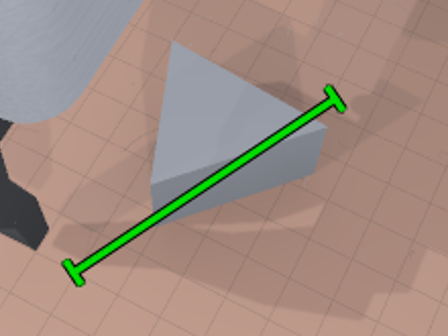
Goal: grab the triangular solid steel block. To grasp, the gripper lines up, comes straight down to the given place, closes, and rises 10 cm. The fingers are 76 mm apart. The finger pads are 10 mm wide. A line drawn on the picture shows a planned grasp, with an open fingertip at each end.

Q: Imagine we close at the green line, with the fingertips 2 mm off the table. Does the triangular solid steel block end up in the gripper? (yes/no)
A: yes
